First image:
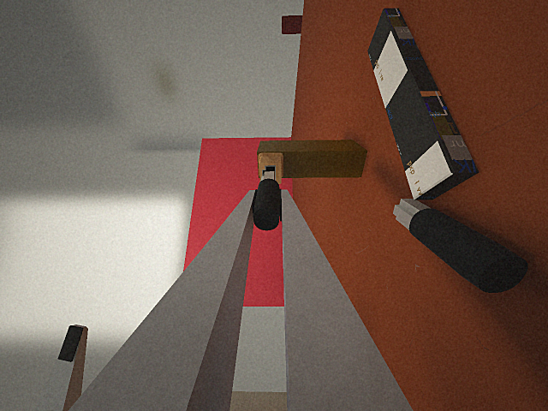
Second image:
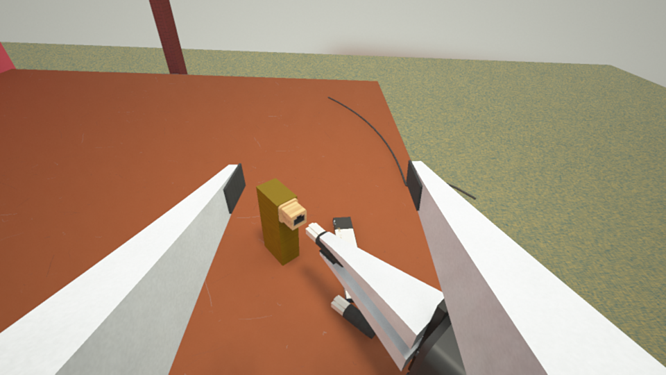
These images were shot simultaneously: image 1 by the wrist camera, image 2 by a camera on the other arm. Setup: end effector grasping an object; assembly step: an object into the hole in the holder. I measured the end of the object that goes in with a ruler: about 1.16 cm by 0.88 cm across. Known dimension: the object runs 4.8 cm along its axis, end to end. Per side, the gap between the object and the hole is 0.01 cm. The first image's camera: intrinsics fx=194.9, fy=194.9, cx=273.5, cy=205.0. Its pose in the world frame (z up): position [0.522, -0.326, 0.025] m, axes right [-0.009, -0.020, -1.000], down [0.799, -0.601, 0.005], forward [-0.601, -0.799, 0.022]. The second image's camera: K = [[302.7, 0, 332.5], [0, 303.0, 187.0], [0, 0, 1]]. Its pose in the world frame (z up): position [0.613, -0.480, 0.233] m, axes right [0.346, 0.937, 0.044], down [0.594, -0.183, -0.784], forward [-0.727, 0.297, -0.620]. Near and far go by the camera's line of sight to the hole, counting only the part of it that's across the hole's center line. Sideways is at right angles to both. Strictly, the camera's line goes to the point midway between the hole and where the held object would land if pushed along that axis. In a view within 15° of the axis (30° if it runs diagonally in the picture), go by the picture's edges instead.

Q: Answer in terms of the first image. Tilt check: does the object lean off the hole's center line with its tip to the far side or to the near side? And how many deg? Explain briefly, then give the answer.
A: If it were straight, the object would be seen about 24° from end-on
It's seen about 24° from end-on
Its tail end leans 24 - 24 = 0°
Final answer: 0°
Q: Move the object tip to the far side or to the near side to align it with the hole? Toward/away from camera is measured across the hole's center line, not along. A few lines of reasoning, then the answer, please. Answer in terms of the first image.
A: The first image: tip at (269, 179), hole at (270, 173)
The second image: tip at (310, 228), hole at (299, 220)
Let g be the gap along the axis, d the offset away from the first image's camera, and s the offset to the right in the first image
s ≈ -0.2 mm
In the first image it looks 3.7 mm out along the axis: 0.38 g + 0.92 d = 3.7
In the second image it looks 12.6 mm out along the axis: 0.81 g - 0.35 d + 0.47 s = 12.6
Solving: g = 14.8 mm, d = -2.1 mm
Final answer: far side
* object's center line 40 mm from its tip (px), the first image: (267, 210)
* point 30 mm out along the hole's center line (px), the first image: (268, 191)
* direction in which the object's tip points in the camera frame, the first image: [0.02, -0.52, 0.85]
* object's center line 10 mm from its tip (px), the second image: (317, 234)
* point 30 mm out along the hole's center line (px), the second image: (319, 238)
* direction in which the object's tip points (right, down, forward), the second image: [-0.66, -0.49, 0.57]
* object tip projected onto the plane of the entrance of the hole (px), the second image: (300, 219)
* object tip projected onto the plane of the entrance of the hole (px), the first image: (270, 171)
